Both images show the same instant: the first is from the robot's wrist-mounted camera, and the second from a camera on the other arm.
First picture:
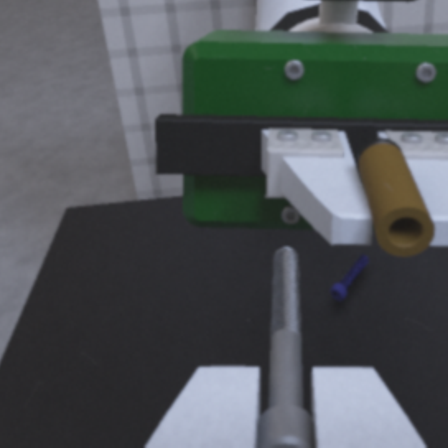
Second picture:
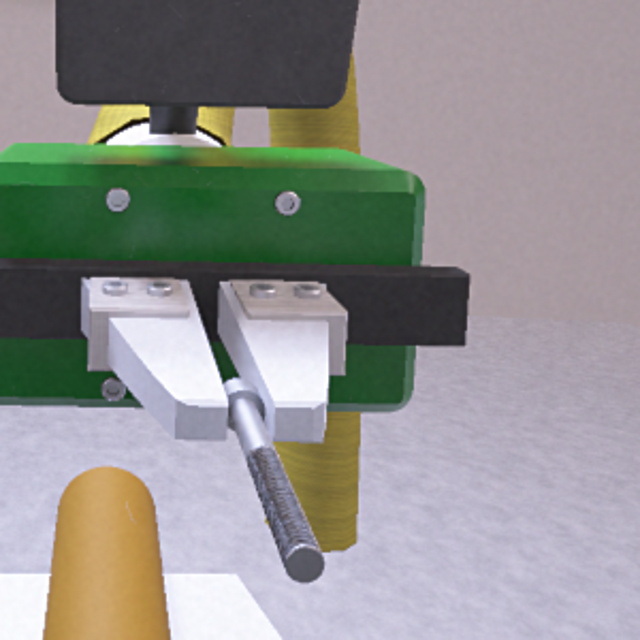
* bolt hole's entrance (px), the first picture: (405, 232)
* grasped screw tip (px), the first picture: (285, 257)
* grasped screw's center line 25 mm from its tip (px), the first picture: (285, 400)
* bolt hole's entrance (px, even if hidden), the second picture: (106, 514)
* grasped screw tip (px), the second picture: (305, 565)
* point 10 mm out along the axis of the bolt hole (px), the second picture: (106, 457)
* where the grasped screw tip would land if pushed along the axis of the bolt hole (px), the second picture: (306, 567)
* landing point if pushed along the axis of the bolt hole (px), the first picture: (285, 256)
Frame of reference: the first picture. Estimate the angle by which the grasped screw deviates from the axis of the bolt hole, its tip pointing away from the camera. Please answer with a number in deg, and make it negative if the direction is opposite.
3
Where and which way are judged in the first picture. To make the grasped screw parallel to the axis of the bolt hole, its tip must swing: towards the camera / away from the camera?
towards
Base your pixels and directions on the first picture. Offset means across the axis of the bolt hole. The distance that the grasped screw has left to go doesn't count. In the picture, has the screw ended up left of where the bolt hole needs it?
Yes
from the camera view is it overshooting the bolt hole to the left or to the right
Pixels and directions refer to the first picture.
to the left
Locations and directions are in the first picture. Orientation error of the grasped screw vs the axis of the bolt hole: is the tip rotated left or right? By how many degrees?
left, 1 degree
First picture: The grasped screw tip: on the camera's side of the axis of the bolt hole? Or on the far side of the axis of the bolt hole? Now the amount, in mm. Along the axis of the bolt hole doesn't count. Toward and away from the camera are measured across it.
far side, 1.4 mm
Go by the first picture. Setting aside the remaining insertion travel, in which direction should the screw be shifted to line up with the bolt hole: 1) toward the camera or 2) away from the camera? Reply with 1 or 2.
1
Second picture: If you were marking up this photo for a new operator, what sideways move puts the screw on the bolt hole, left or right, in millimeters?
Left, 17.2 mm
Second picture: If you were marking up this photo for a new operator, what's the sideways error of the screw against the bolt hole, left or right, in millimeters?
Right, 17.2 mm
